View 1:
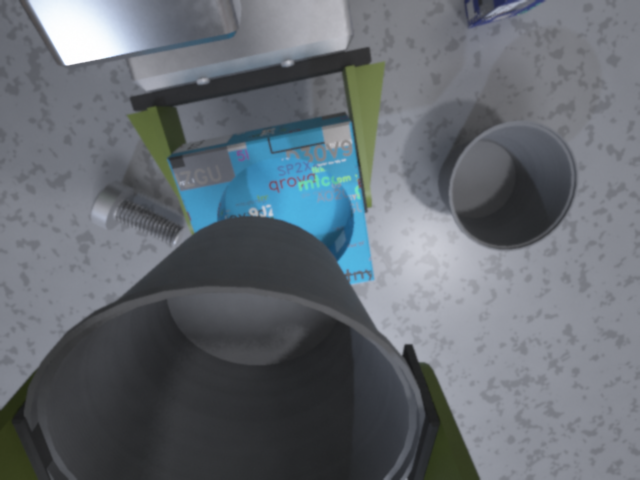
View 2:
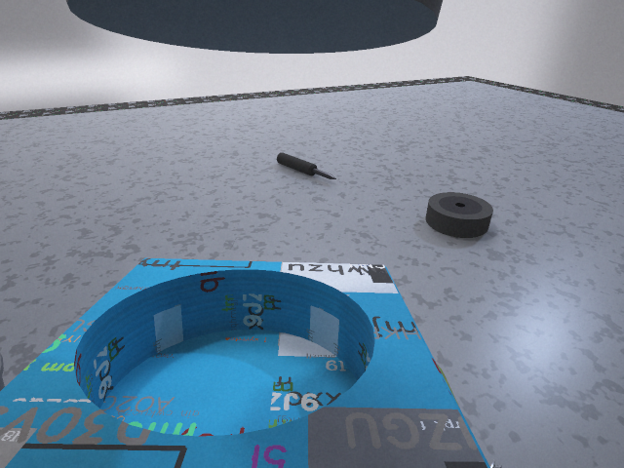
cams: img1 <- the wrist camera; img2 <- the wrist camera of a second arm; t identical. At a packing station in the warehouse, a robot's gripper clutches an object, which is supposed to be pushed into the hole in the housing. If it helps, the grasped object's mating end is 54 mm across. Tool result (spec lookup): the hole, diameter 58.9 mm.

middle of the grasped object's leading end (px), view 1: [256, 298]
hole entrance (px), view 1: [286, 224]
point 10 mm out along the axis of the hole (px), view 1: [285, 235]
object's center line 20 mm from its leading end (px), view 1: [249, 343]
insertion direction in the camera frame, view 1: [-0.04, -0.45, 0.89]
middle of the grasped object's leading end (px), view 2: [263, 29]
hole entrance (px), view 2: [235, 324]
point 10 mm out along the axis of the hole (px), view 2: [234, 281]
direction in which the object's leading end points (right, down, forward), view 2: [-0.02, 0.95, 0.30]
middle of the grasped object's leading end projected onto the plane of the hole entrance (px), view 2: [263, 331]
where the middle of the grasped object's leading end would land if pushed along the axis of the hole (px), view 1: [270, 221]
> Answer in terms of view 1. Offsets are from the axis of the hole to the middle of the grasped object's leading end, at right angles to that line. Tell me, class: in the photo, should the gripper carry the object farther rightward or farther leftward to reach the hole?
It should carry it farther rightward.
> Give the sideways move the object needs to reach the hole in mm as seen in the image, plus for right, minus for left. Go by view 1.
+7 mm
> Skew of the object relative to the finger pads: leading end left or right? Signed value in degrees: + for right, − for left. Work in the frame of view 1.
-1
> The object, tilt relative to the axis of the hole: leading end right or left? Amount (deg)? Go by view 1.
1° left
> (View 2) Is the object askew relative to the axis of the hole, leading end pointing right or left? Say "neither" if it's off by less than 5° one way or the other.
neither
